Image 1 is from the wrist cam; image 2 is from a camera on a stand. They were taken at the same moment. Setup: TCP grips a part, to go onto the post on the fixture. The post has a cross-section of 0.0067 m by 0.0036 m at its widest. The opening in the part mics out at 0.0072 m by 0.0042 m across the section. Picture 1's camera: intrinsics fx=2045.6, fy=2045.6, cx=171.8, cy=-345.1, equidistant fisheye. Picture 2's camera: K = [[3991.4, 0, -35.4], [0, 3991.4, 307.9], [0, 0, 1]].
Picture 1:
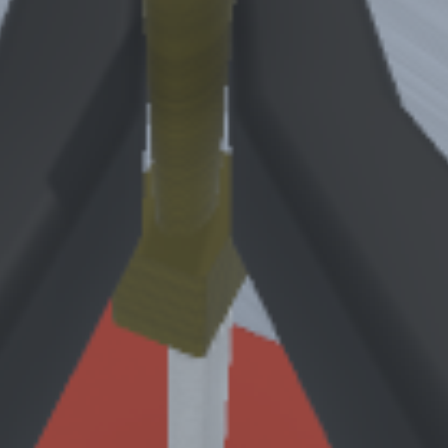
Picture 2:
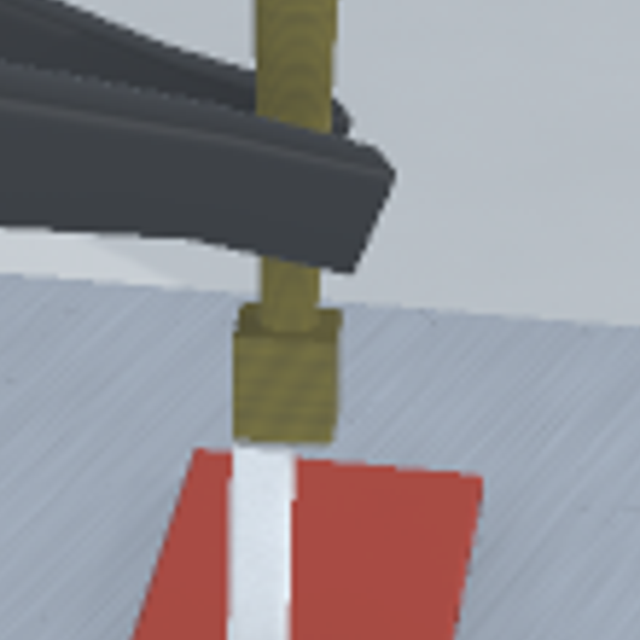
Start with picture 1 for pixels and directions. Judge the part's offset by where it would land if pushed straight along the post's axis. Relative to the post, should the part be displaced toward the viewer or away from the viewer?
Toward the viewer
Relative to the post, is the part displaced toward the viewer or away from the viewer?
Away from the viewer
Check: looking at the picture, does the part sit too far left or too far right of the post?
Too far left
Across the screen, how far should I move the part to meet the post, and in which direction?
1.2 mm to the right
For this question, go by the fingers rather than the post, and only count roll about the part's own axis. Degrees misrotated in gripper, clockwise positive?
+24°
